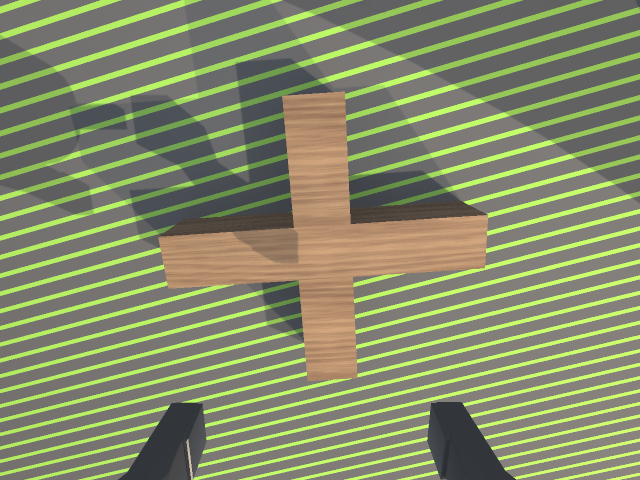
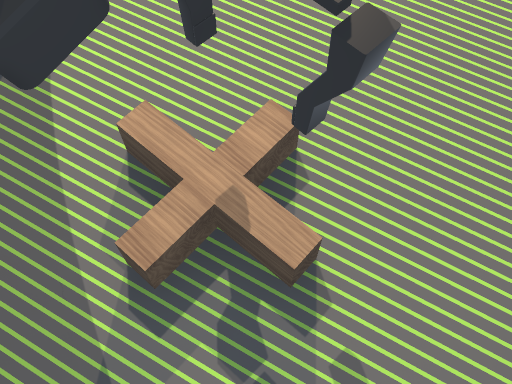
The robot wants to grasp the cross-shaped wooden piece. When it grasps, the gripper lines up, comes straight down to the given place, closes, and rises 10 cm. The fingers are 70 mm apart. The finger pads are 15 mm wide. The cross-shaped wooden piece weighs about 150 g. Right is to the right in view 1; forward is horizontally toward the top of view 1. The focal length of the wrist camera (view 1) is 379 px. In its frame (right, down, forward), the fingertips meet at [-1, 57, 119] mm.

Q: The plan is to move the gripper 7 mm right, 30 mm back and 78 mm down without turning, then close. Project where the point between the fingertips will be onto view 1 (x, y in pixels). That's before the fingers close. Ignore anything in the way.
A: [329, 358]

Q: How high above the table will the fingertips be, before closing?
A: 30 mm

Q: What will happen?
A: It's held firmly, and lifts cleanly.

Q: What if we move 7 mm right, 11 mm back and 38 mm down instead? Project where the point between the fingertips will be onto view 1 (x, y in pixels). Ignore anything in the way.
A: [333, 375]
